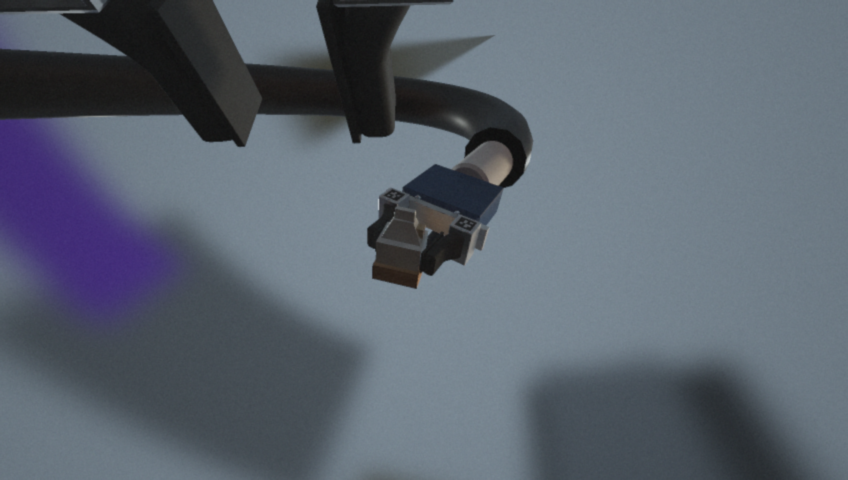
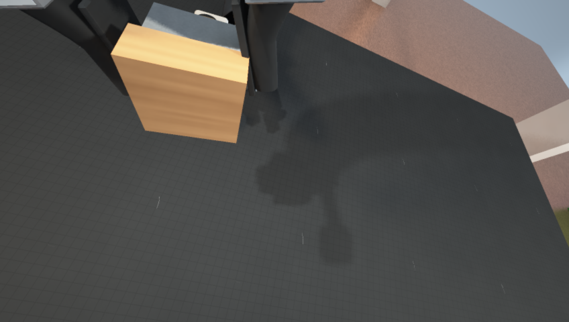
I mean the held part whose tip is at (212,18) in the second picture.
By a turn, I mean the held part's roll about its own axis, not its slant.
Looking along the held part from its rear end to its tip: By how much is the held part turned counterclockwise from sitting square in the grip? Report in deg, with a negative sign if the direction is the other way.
-17

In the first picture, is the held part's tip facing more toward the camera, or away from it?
toward

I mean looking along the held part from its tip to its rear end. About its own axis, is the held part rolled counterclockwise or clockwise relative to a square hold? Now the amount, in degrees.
17° counterclockwise

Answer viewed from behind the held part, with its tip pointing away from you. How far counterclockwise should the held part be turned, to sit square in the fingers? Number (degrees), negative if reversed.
17

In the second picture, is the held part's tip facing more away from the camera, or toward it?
away
